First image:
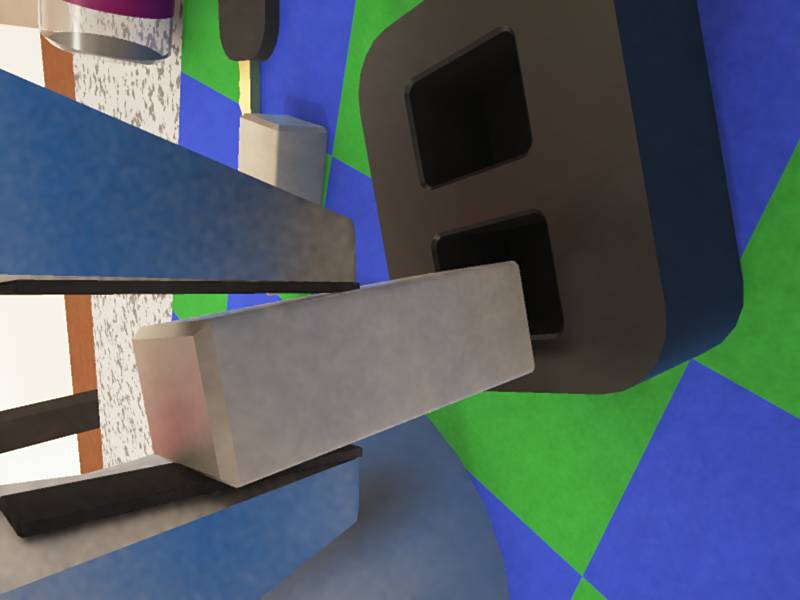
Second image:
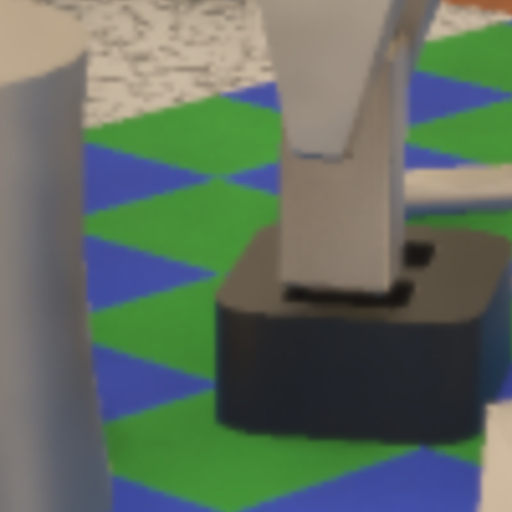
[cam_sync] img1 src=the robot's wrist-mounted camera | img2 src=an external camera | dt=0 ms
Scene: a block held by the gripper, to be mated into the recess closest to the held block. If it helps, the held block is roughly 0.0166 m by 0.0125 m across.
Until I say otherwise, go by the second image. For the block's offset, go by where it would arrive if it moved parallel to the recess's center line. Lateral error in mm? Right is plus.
-1.4 mm

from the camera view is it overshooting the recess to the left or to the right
to the left

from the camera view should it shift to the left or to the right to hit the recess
to the right

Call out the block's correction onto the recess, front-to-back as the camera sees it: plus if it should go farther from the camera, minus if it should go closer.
+3.8 mm

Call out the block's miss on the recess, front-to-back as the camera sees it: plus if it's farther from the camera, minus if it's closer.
-3.8 mm
